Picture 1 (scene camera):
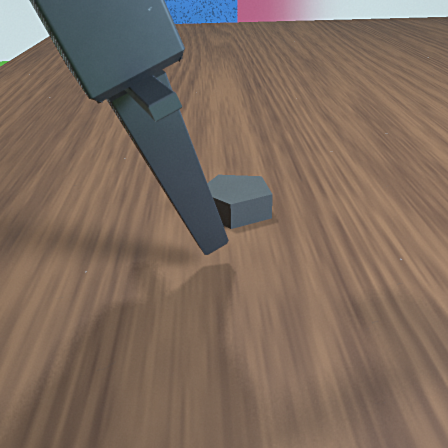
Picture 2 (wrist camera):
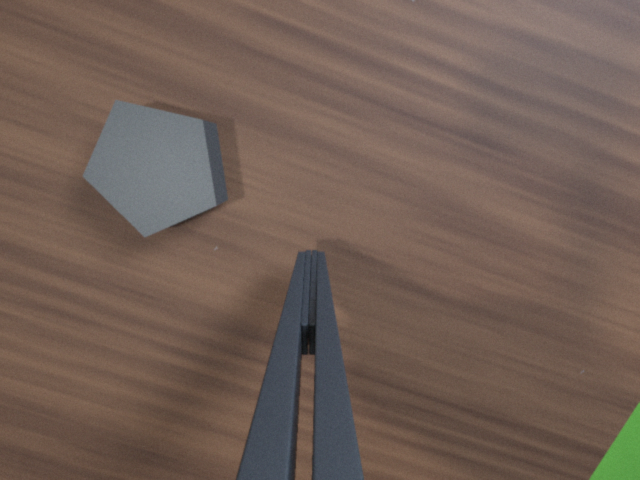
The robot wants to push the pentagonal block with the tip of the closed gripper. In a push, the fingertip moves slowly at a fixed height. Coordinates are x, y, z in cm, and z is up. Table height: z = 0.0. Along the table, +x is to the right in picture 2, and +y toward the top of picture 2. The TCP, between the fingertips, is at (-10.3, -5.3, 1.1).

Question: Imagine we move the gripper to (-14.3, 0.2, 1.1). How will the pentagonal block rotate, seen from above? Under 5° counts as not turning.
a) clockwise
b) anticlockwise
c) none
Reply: b
